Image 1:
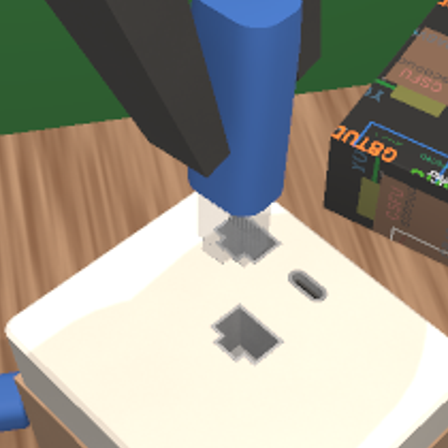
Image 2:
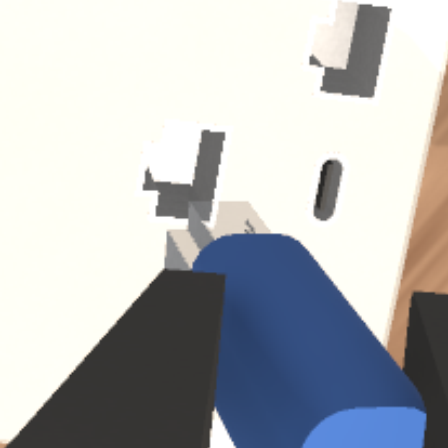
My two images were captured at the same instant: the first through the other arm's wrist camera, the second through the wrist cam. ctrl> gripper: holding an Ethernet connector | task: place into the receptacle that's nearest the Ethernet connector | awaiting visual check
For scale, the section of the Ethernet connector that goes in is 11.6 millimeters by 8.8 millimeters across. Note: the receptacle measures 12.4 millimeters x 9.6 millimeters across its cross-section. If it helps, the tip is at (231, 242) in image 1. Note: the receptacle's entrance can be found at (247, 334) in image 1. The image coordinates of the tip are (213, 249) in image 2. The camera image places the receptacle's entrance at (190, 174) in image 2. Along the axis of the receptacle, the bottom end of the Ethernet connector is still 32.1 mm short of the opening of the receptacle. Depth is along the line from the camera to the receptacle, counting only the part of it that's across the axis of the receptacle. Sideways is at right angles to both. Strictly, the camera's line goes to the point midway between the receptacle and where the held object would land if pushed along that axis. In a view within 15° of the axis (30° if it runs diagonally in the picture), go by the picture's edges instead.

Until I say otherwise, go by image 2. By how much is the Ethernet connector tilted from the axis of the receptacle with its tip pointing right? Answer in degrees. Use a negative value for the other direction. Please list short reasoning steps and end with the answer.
Tip at (213, 249)
30 mm back along its center line: (288, 366)
If it were straight, that would be at (266, 366)
The difference has a component of 19.5 px right
At about 10.74 px/mm, that's 19.5 / 10.74 = 1.8 mm
Its rear end leans asin(1.8 / 30) = 3° that way, so its tip points left
So: -3
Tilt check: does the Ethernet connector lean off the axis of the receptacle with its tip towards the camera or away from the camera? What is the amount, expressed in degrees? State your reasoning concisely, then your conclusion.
Tip at (213, 249)
30 mm back along its center line: (288, 366)
If it were straight, that would be at (266, 366)
The difference has a component of 10.3 px away from the camera
At about 9.6 px/mm, that's 10.3 / 9.6 = 1.1 mm
Its rear end leans asin(1.1 / 30) = 2° that way, so its tip points towards the camera
So: towards, 2 deg
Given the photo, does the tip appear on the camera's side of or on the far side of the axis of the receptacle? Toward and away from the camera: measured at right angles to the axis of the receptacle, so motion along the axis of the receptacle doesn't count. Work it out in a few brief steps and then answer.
Image 2: tip at (213, 249), receptacle at (190, 174)
Image 1: tip at (231, 242), receptacle at (247, 334)
Let g be the gap along the axis, d the offset away from image 2's camera, and s the offset to the right in image 2
s ≈ -1.3 mm
In image 2 it looks 8.7 mm out along the axis: 0.35 g + 0.94 d + 0.01 s = 8.7
In image 1 it looks 17.2 mm out along the axis: 0.55 g - 0.18 d + 0.81 s = 17.2
Solving: g = 32.3 mm, d = -2.8 mm
So: camera's side
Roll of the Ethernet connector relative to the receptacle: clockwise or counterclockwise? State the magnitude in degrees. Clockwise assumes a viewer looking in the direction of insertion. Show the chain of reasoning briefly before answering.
Across its tip, its midline runs from (174, 249) to (251, 249)
Matched to the receptacle, that would run from (175, 246) to (251, 252)
So it's rolled about 5° counterclockwise
So: counterclockwise, 5 deg
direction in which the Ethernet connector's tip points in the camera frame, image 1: [-0.11, 0.59, 0.80]
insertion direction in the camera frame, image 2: [-0.20, -0.25, 0.95]
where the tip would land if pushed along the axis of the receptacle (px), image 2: (172, 159)
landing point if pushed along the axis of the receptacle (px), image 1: (232, 336)
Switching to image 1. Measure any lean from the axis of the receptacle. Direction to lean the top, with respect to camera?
Toward the camera.
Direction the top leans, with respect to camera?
Away from the camera.
